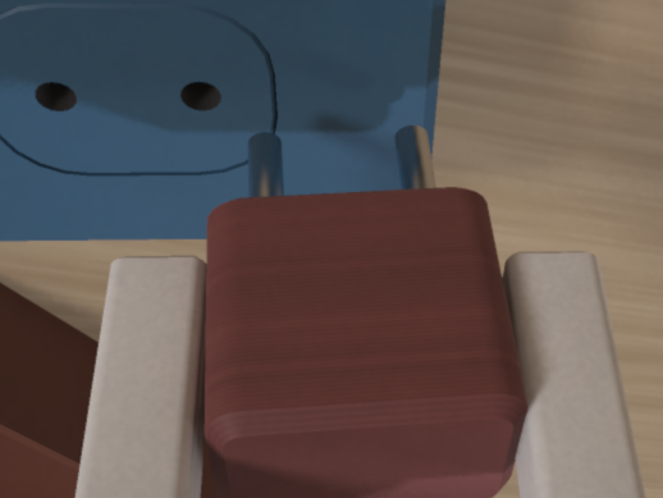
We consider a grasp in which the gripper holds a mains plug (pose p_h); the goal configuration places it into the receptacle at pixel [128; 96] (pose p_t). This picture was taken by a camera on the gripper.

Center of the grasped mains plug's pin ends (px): (338, 137)
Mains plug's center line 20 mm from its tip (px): (349, 259)
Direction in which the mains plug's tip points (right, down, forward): [-0.10, -0.77, 0.63]
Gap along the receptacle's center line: 7 mm
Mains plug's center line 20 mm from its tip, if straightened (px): (339, 259)
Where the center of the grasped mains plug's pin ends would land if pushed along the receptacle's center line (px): (337, 98)
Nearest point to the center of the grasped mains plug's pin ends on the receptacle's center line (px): (122, 136)

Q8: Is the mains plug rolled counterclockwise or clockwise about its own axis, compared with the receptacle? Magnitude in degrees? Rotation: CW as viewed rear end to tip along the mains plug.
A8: 0°

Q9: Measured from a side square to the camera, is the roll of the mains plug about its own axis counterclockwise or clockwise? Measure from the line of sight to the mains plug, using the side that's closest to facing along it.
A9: Clockwise

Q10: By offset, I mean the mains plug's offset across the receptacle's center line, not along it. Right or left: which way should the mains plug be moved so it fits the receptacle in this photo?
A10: left

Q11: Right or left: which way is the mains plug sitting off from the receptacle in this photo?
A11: right

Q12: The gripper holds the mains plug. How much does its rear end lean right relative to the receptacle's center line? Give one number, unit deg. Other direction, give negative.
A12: 3

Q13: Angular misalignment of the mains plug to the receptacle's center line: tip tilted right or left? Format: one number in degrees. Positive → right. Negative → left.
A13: -3
